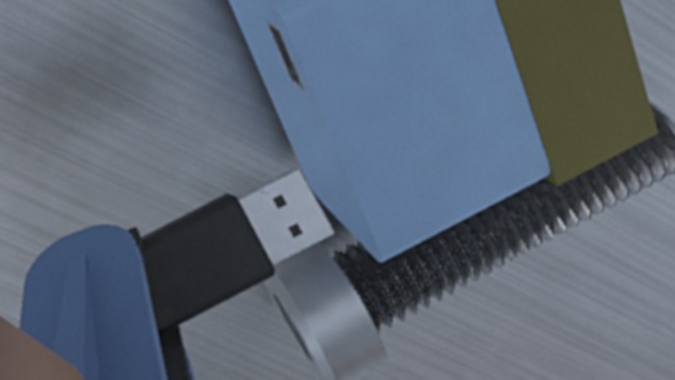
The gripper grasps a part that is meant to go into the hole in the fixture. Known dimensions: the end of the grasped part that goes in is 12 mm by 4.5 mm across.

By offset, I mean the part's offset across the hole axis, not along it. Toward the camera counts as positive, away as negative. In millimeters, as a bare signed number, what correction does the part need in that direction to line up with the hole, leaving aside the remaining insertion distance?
-7.0
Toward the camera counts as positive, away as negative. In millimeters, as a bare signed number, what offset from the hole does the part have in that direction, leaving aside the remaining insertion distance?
7.0
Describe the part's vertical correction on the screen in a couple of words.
Move it up
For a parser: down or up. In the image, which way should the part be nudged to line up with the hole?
up
